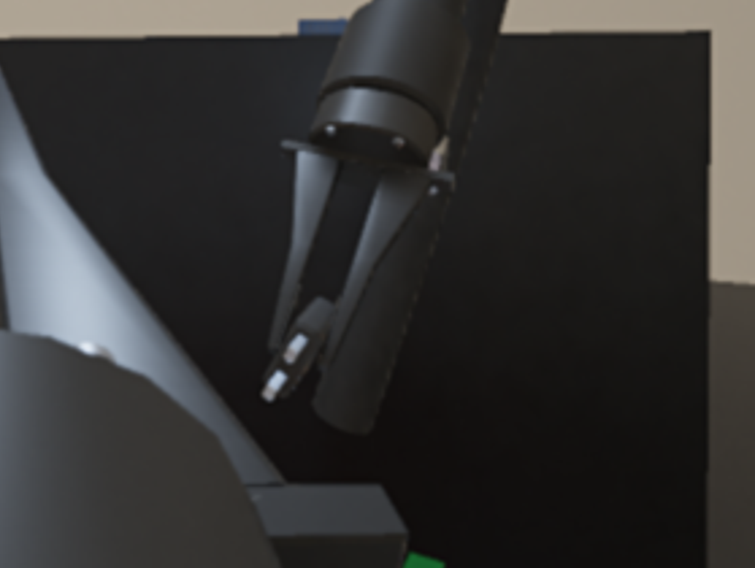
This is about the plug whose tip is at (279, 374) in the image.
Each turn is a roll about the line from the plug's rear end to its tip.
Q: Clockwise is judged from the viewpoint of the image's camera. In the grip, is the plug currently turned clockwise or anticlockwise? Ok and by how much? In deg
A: clockwise, 18 degrees
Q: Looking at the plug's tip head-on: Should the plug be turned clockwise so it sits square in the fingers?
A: no
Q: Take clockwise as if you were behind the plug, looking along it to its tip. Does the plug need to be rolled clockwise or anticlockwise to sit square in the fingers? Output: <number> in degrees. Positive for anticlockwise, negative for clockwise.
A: -18
